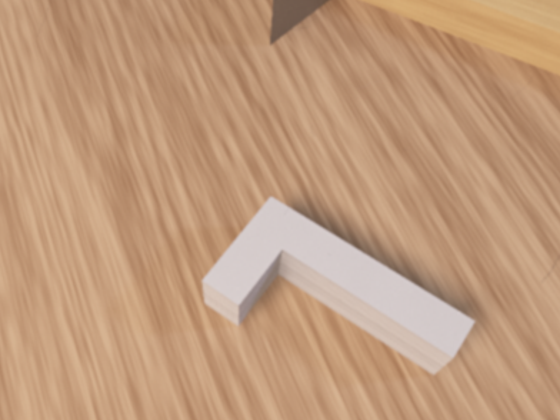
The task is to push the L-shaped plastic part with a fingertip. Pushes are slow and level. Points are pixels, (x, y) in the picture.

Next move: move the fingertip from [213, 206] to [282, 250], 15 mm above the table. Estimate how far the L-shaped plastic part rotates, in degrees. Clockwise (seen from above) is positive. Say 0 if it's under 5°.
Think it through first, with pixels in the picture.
In the picture, it goes mostly right.
The center of mass is at [324, 282]. Projected to the push's height, it's at [325, 278].
The push's line passes through the center of mass.
Pushing right, through the center of mass, slides it with almost no turn.
Answer: 0
